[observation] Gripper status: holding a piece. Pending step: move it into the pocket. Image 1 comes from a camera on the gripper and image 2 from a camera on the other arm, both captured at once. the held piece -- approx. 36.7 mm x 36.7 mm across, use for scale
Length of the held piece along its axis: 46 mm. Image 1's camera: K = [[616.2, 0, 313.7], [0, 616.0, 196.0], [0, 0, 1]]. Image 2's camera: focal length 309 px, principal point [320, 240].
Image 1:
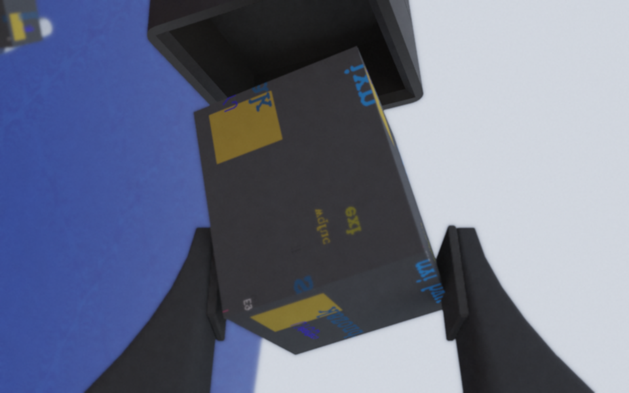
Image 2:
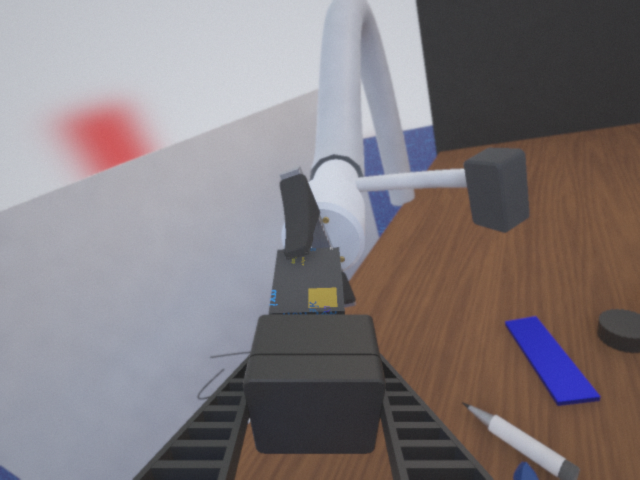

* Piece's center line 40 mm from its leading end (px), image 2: [310, 276]

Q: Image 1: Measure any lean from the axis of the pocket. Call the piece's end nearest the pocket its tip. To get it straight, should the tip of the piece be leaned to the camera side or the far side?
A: Lean it 3° to the camera side.

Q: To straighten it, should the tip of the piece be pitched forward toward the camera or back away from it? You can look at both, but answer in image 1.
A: The tip should be pitched forward toward the camera.
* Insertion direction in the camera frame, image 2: [0.00, 0.51, -0.86]

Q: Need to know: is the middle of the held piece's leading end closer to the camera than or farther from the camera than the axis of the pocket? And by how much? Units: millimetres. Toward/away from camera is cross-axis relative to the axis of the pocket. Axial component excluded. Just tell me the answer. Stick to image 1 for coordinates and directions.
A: Farther, 3.7 mm

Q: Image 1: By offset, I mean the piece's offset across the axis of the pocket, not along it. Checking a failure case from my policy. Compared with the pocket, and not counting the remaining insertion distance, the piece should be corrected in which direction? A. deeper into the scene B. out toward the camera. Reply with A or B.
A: B
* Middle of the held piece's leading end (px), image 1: [302, 124]
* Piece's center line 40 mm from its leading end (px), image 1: [343, 285]
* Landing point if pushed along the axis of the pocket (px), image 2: [308, 354]
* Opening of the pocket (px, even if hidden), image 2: [315, 353]
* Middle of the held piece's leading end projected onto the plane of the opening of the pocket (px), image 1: [300, 78]

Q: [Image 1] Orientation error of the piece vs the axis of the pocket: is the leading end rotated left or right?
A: Left

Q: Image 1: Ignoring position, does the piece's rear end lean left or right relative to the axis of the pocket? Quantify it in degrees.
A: Right, 9°
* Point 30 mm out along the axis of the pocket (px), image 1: [302, 182]

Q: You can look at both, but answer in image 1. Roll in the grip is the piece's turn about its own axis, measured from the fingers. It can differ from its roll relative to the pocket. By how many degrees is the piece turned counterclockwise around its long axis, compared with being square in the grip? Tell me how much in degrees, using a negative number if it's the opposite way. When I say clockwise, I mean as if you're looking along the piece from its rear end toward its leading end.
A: 19
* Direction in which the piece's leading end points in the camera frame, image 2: [0.01, 0.65, -0.76]

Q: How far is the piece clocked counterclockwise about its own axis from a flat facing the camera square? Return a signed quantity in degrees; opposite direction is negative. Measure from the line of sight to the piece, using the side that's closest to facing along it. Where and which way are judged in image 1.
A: 11
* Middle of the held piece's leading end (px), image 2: [308, 333]
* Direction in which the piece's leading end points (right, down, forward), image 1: [-0.21, -0.85, 0.48]
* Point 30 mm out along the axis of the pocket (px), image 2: [316, 309]
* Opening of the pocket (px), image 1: [297, 69]

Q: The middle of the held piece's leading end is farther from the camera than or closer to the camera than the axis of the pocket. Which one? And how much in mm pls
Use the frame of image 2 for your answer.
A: Farther, 0.8 mm

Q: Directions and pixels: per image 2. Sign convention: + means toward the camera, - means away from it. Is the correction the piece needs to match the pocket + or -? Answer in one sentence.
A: The correction is +.
